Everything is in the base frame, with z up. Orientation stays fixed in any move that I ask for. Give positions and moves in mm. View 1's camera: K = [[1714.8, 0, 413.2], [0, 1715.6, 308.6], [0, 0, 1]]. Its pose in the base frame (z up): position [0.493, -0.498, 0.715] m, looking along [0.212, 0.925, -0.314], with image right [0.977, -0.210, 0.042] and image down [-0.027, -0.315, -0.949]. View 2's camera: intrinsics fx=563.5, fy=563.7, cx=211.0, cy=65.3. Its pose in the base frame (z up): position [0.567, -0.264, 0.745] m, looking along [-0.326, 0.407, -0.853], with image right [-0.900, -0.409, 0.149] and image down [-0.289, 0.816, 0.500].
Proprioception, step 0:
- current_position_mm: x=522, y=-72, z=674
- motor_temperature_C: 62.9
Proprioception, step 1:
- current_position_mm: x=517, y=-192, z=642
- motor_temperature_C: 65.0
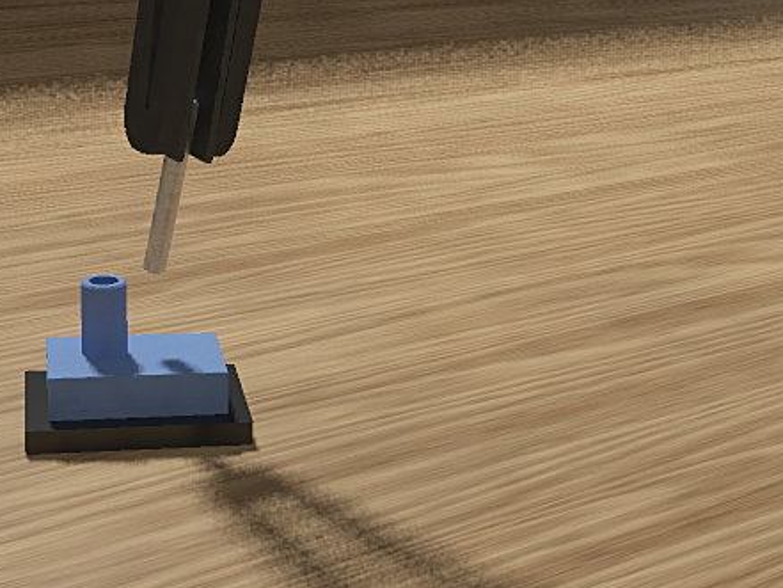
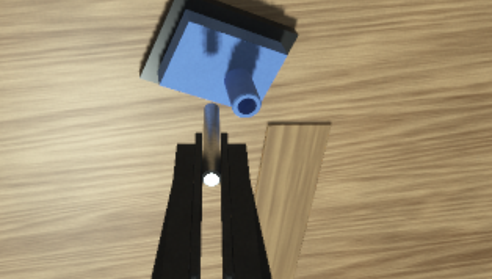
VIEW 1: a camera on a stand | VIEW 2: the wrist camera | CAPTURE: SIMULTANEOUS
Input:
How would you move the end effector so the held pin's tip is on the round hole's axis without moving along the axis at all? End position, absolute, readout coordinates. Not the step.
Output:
x=508, y=-196, z=642
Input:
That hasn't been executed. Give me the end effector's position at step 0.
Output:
x=522, y=-72, z=674
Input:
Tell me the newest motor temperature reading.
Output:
65.0 C
